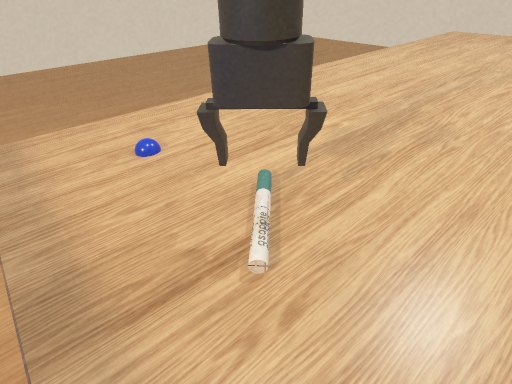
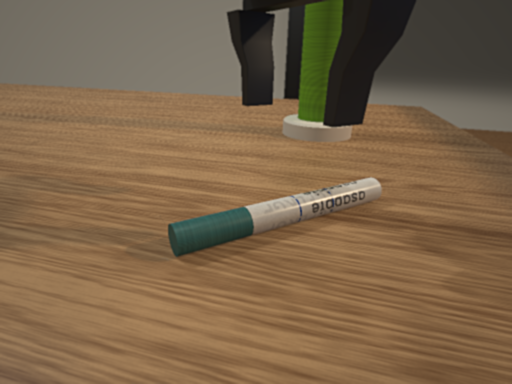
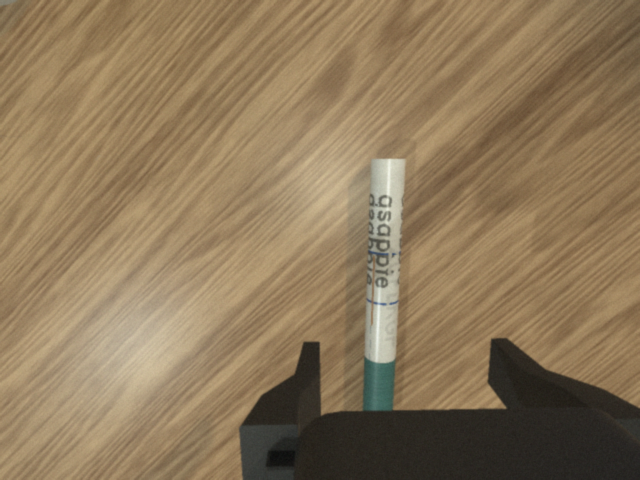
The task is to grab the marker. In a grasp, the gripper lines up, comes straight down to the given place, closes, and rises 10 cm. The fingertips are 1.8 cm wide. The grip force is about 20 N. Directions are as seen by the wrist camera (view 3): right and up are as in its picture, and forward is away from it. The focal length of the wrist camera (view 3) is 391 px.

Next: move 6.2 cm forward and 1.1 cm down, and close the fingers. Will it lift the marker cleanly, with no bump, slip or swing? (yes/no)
yes

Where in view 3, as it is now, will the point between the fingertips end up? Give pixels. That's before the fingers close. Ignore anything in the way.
(379, 346)
